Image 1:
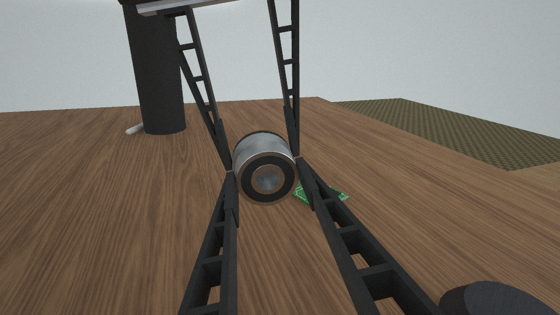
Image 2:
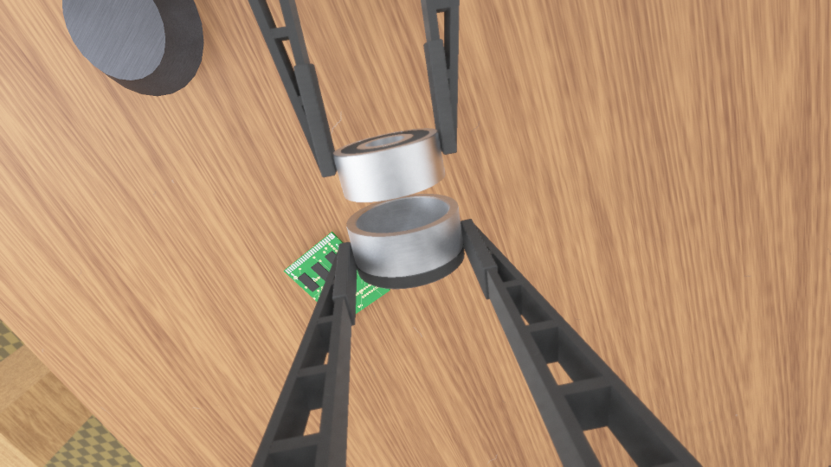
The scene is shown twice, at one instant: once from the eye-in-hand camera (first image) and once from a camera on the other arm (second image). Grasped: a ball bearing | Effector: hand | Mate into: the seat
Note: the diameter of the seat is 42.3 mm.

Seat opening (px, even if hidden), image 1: (264, 171)
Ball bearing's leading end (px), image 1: (264, 167)
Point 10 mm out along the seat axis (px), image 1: (265, 177)
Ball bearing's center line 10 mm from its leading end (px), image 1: (266, 174)
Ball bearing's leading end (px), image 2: (394, 183)
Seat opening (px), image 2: (401, 212)
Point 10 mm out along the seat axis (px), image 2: (397, 191)
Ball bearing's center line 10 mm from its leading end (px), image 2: (389, 159)
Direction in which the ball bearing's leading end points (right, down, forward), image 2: [0.20, 0.91, 0.35]
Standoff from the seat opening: 18 mm
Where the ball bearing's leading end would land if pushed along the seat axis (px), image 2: (402, 223)
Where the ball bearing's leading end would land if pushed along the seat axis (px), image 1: (262, 156)
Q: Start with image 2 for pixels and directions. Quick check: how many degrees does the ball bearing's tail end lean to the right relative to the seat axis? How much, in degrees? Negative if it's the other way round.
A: -2
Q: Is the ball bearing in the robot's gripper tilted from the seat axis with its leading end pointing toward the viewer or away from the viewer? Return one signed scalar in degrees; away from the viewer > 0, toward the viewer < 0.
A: -1
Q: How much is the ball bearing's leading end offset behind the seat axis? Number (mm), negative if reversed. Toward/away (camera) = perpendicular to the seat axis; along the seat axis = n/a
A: -13
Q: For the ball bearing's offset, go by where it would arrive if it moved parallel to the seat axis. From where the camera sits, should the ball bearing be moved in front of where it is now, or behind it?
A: behind
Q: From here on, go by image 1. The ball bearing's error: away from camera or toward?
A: Toward the camera.
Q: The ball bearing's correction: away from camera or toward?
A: Away from the camera.
